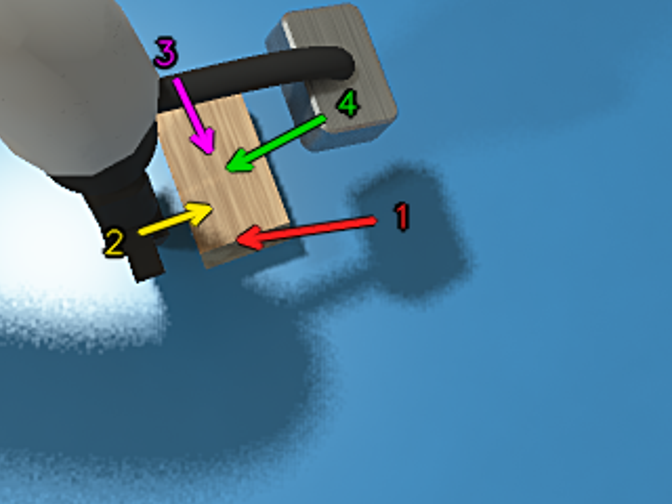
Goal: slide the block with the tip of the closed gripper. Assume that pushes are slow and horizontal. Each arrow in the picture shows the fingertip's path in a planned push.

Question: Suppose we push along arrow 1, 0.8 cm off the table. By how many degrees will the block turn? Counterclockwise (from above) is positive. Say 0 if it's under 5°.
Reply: -29
